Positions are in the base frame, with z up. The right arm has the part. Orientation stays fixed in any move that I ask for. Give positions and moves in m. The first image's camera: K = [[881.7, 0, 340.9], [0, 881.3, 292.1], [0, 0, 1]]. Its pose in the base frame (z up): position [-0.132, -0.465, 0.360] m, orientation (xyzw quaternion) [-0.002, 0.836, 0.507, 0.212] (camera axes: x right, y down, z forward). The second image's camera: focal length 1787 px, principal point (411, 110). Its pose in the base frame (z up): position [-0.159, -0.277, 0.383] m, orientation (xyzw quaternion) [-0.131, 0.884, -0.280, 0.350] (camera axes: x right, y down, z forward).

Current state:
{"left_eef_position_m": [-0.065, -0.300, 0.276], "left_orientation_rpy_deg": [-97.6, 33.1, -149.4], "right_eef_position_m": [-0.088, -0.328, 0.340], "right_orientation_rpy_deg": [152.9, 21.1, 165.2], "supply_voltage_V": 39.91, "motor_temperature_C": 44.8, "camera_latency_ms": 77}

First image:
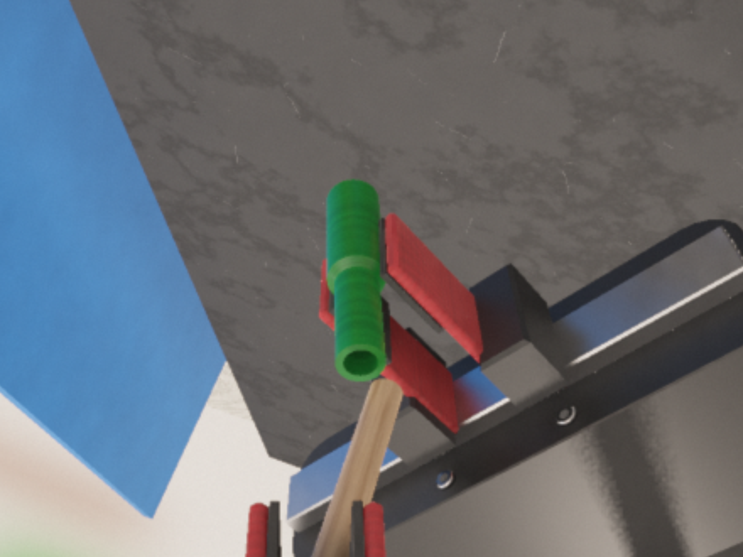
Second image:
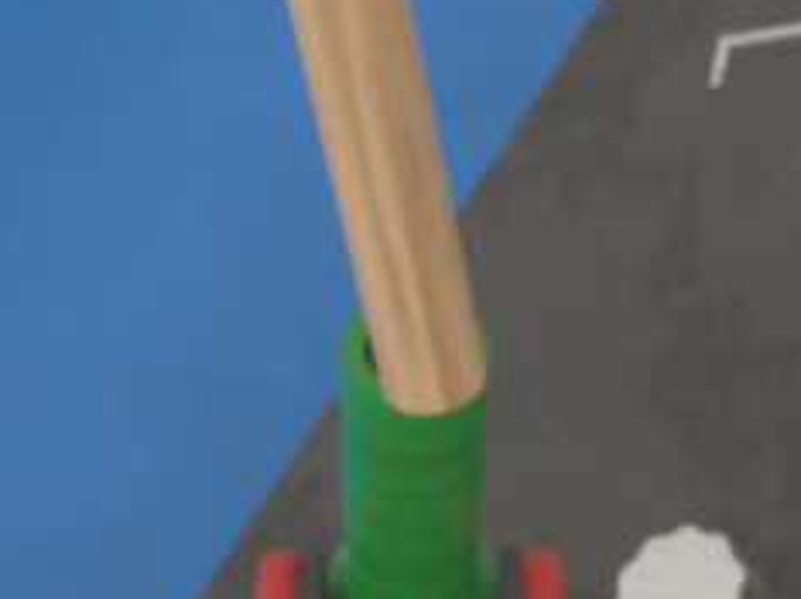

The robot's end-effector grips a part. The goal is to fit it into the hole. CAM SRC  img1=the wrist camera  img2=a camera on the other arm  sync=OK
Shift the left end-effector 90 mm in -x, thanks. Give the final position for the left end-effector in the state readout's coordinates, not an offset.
[-0.155, -0.300, 0.276]
